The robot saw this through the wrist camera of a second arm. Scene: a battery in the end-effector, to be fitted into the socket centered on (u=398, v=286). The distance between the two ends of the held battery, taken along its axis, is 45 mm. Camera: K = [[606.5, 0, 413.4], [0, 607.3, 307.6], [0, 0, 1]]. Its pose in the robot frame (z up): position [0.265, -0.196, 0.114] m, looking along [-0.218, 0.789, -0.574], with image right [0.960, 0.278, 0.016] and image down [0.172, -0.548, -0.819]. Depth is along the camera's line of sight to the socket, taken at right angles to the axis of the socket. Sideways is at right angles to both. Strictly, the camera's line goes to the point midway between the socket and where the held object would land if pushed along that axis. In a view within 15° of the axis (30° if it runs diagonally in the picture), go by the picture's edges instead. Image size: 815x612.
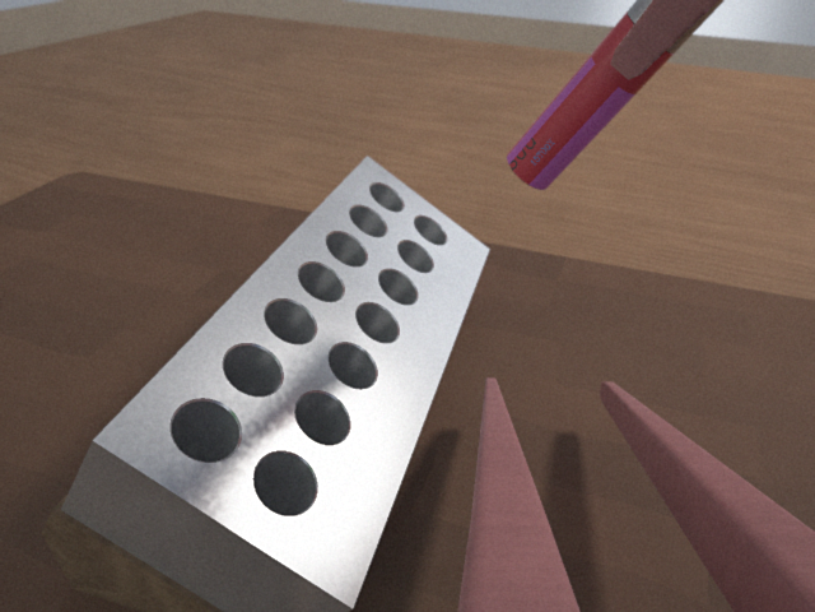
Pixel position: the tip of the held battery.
(526, 171)
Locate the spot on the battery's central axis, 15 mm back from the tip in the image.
(578, 113)
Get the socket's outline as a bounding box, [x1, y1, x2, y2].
[379, 269, 417, 304]
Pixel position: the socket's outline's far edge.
(407, 277)
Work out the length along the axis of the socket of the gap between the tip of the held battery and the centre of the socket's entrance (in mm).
44.6 mm
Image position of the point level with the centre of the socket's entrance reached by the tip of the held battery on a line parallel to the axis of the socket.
(408, 305)
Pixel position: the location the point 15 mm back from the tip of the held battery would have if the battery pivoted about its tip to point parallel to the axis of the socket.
(579, 112)
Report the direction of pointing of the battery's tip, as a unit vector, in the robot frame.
[-0.54, 0.05, -0.84]
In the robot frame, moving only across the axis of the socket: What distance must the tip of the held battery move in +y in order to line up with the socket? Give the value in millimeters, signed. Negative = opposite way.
+3.7
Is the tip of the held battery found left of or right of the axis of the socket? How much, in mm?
right, 4.9 mm
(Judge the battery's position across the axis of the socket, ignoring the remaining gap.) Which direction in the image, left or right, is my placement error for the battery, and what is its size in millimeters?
Right, 4.9 mm
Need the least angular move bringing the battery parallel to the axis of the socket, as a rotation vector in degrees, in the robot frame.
[-3, 0, 2]
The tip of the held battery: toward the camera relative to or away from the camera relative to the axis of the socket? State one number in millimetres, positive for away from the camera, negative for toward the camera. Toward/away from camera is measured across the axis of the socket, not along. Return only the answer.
-3.1
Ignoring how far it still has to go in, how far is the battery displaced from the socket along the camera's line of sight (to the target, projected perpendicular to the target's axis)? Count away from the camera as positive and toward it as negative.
-3.1 mm
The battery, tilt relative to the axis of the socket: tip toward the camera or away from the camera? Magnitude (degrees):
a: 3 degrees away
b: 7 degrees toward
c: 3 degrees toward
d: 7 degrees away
a
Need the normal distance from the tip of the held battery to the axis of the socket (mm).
5.8 mm
